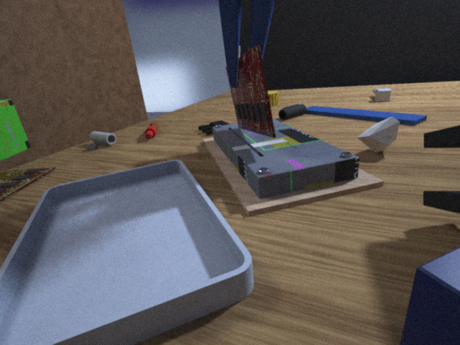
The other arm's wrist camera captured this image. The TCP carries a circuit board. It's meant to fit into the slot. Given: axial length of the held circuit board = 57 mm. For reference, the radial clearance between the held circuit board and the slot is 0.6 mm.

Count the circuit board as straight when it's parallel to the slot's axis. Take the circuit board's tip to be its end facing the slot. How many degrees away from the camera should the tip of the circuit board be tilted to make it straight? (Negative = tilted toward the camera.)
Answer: 6°
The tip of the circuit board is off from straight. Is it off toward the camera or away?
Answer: toward
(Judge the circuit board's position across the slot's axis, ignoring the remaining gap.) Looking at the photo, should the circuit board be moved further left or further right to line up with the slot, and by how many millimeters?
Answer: Further left, 9.6 mm
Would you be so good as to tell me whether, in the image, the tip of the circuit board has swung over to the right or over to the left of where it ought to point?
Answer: It has swung 8° over to the right.
